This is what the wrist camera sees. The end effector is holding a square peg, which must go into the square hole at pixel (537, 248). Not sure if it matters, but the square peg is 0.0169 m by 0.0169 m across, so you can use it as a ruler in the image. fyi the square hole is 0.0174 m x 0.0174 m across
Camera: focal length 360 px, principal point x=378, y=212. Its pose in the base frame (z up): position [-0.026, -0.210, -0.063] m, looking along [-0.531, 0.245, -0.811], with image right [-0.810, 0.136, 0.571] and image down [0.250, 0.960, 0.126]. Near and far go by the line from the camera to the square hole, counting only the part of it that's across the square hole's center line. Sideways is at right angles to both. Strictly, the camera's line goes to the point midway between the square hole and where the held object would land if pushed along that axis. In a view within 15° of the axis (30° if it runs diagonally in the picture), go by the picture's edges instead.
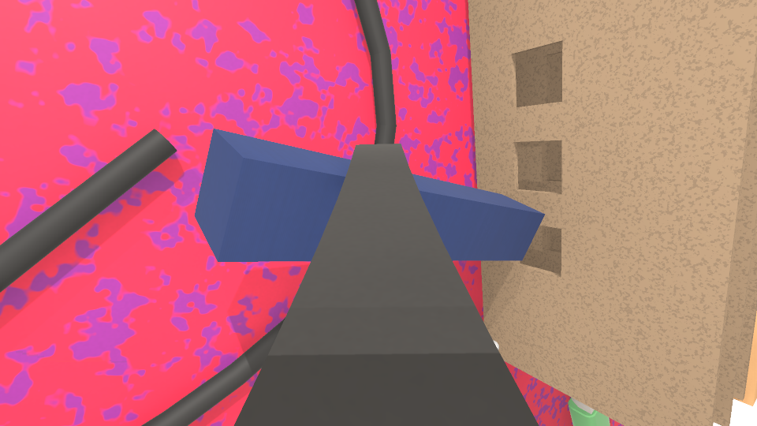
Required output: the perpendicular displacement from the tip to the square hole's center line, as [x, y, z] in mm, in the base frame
[0.3, 10.3, 2.9]

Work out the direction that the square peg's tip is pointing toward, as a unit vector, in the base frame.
[-0.93, 0.34, -0.10]

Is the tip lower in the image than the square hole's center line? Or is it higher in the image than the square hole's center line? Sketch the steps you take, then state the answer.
Tip at x=511, y=226, square hole at x=537, y=248
Gap along the axis ≈ 10.4 mm
Pushed straight in, it lands at x=529, y=219
Its miss has a component of 29.6 px toward the top of the picture
Scale that way ≈ 2.88 px/mm
Offset = 29.6 / 2.88 = 10.3 mm
Answer: Higher

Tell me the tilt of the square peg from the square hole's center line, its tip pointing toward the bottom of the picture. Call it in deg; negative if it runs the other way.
13

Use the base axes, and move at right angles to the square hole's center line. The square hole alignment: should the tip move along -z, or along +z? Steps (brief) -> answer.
Move toward the bottom of the picture ≈ 10.3 mm, along [0.03, 0.86, 0.51]
Move to the far side ≈ 2.8 mm, along [0.02, 0.51, -0.86]
z: 10.3 × 0.51 + 2.8 × -0.86 = 2.8 mm
Answer: +z

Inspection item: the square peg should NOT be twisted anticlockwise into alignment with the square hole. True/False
False

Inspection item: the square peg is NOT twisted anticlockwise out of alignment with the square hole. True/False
True

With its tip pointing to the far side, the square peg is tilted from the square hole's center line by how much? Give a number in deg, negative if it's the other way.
15

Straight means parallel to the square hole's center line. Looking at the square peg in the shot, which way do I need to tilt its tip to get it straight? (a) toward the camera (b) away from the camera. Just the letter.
a

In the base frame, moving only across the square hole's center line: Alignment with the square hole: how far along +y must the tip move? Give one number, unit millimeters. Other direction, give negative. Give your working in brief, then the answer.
Move toward the bottom of the picture ≈ 10.3 mm, along [0.03, 0.86, 0.51]
Move to the far side ≈ 2.8 mm, along [0.02, 0.51, -0.86]
y: 10.3 × 0.86 + 2.8 × 0.51 = 10.3 mm
Answer: 10.3

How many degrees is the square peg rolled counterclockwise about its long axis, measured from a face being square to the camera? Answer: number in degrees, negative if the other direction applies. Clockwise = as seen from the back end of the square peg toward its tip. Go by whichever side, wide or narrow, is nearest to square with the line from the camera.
-20
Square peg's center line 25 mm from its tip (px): x=469, y=221
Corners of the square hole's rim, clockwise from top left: x=515, y=221, x=561, y=228, x=561, y=277, x=516, y=265
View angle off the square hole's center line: 37 degrees
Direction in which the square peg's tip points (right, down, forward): [0.75, 0.09, 0.66]
